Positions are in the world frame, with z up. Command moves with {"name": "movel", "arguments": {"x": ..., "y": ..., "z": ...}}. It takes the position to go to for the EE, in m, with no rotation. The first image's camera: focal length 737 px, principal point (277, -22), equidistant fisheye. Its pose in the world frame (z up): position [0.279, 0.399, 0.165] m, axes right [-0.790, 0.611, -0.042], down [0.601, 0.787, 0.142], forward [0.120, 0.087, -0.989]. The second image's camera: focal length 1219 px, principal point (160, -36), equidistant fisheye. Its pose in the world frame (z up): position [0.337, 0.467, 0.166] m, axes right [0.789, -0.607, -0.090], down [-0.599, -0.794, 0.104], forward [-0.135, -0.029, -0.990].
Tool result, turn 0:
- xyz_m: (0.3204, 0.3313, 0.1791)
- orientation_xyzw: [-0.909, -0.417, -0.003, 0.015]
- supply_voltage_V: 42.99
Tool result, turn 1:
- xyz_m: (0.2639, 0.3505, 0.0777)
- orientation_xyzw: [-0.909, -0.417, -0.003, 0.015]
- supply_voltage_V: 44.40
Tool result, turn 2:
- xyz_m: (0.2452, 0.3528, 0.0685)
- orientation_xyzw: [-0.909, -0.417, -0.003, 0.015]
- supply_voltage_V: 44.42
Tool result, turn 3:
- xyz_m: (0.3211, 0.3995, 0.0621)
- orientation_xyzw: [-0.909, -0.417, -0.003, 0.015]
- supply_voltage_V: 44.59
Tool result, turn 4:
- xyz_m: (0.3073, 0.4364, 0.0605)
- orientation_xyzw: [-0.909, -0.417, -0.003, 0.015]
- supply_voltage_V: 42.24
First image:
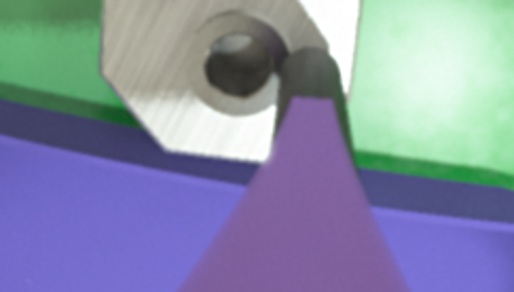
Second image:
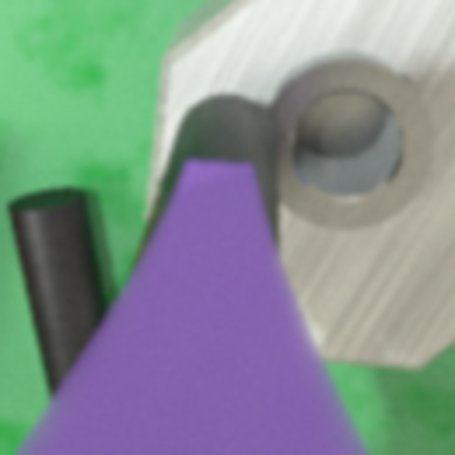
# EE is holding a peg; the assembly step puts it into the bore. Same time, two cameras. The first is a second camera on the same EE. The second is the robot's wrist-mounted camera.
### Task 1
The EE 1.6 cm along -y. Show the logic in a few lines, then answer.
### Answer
Now at (0.3073, 0.4364, 0.0605)
Move by (0.0000, -0.0160, 0.0000)
x: 0.3073 + 0.0000 = 0.3073
y: 0.4364 - 0.0160 = 0.4204
z: 0.0605 + 0.0000 = 0.0605
Final answer: {"name": "movel", "arguments": {"x": 0.3073, "y": 0.4204, "z": 0.0605}}
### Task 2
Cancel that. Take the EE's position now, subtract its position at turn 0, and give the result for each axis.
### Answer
(-0.0131, 0.1051, -0.1186)
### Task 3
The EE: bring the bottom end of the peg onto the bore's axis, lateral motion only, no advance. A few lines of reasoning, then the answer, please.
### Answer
Now at (0.3073, 0.4364, 0.0605)
Move by (0.0130, -0.0116, 0.0000)
x: 0.3073 + 0.0130 = 0.3203
y: 0.4364 - 0.0116 = 0.4248
z: 0.0605 + 0.0000 = 0.0605
Final answer: {"name": "movel", "arguments": {"x": 0.3203, "y": 0.4248, "z": 0.0605}}
